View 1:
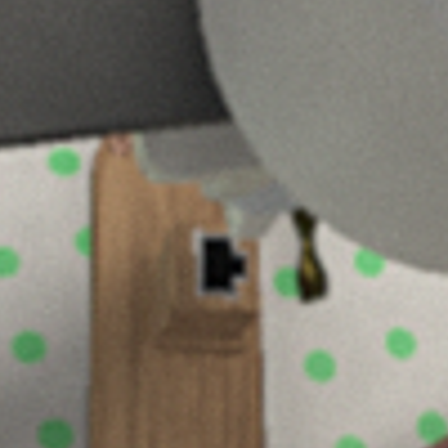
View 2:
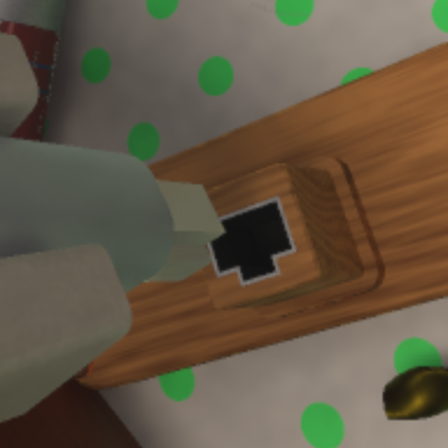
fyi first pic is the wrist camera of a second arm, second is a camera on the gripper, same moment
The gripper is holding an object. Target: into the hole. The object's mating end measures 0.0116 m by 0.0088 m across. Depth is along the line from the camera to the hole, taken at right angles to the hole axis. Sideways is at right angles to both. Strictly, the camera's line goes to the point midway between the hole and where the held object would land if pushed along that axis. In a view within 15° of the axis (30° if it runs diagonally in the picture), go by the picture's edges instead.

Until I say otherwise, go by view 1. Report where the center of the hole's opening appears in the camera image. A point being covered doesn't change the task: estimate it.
[216, 264]
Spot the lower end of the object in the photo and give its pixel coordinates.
[241, 210]
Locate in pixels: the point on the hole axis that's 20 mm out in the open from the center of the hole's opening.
[242, 218]
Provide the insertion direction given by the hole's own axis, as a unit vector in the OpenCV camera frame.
[0.00, 0.47, 0.88]
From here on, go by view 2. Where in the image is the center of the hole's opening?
[247, 237]
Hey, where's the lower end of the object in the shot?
[179, 231]
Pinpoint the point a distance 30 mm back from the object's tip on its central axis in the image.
[27, 225]
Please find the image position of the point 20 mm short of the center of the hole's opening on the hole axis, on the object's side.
[174, 236]
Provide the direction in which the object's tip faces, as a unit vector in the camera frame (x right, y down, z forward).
[0.63, 0.17, 0.76]
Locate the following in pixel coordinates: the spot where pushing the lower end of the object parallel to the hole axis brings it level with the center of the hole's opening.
[254, 232]
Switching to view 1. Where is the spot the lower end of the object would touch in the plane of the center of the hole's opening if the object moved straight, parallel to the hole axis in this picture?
[215, 258]
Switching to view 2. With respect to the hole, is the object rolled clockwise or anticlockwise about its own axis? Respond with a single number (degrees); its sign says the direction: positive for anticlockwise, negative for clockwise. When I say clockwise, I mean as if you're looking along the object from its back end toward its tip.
+11
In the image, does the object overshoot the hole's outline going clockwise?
No.
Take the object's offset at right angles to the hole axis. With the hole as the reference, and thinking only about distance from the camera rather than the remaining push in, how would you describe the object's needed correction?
Further from the camera
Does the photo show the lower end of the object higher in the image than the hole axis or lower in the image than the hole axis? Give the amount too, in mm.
Higher, 1 mm
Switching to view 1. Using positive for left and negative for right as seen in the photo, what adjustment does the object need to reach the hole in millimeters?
-1 mm
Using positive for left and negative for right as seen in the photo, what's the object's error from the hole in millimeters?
+1 mm
